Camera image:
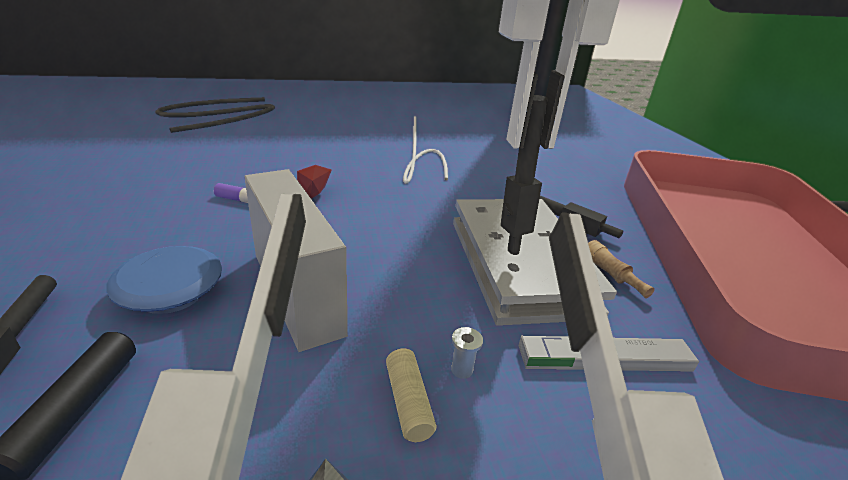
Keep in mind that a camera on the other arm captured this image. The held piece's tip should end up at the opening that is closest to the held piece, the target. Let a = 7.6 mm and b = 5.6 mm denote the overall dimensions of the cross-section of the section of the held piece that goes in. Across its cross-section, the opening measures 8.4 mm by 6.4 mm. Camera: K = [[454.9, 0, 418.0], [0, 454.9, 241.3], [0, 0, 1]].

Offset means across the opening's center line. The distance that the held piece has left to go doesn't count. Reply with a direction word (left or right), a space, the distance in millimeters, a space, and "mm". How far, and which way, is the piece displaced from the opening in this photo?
left 2 mm

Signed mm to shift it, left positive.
-2 mm

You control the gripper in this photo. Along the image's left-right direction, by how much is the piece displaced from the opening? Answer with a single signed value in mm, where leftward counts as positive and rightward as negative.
+2 mm

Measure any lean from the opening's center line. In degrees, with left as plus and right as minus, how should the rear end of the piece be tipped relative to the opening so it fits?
-3°

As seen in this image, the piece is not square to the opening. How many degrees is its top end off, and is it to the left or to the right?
3 degrees, to the left

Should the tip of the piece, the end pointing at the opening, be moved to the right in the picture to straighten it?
No
